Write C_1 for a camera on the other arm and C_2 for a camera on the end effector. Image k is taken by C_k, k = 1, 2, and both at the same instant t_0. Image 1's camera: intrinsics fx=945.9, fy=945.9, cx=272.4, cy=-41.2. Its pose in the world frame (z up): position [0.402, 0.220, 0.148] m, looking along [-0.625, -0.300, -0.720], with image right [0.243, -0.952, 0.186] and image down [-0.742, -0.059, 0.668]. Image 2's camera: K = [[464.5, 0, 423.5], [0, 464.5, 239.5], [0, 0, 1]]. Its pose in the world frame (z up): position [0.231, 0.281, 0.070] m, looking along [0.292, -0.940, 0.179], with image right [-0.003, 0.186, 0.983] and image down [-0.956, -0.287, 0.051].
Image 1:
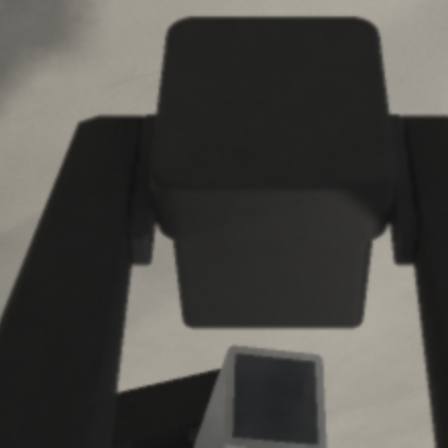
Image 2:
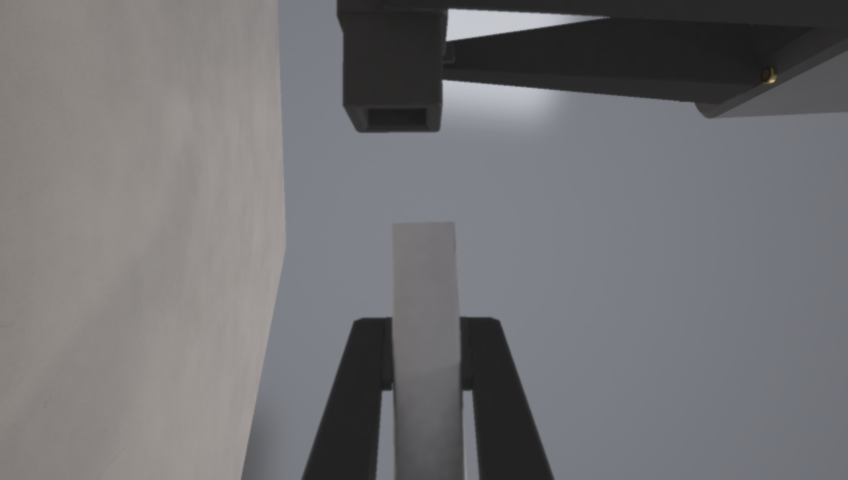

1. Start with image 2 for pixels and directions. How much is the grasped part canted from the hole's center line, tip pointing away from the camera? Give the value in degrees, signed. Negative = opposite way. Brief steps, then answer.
If it were straight, the grasped part would be seen about 86° from end-on
It's seen about 74° from end-on
Its tail end leans 86 - 74 = 12° towards the camera, so its tip points away from the camera
So: +12
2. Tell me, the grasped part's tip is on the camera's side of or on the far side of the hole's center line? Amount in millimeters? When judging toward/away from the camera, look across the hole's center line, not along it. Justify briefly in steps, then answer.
Image 2: tip at (423, 231), hole at (395, 120)
Image 1: tip at (275, 397), hole at (272, 249)
Let g be the gap along the axis, d the offset away from image 2's camera, and s the offset to the right in image 2
s ≈ 7.0 mm
In image 2 it looks 26.6 mm out along the axis: 0.95 g + 0.3 d - 0.01 s = 26.6
In image 1 it looks 0.4 mm across the axis (right is positive): 1.0 d + 0.04 s = 0.4
Solving: g = 28.0 mm, d = 0.1 mm
So: far side, 0.1 mm
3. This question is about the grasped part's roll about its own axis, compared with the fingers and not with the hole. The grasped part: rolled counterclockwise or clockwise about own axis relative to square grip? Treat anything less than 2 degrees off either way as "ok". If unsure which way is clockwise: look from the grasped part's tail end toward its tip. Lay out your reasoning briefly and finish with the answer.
Across its tip, its midline runs from (393, 231) to (454, 230)
Square in the fingers, that would run from (393, 231) to (454, 230)
So it's rolled about 0°
So: ok
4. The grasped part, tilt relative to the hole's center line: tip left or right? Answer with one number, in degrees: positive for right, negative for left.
-1
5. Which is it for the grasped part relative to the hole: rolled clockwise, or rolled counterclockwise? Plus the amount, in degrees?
0 degrees
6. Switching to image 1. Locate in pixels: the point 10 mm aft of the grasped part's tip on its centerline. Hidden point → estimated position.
(262, 428)
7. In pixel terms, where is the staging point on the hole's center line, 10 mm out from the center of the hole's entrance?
(272, 289)
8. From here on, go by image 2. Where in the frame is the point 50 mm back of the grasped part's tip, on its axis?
(429, 448)
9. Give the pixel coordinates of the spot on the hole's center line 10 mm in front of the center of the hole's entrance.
(395, 159)
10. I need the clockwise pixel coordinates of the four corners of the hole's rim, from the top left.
(359, 110), (426, 109), (426, 129), (368, 129)
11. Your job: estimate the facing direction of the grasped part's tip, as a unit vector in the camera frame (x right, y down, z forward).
[-0.02, -0.97, 0.25]
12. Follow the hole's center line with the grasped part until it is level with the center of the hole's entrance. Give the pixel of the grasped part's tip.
(423, 120)
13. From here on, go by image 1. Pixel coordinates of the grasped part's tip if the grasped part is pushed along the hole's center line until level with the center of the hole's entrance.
(276, 297)
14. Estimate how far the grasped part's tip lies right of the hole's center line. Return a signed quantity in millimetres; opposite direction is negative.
+0.4
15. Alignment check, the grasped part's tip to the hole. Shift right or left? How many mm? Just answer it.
left, 0.4 mm
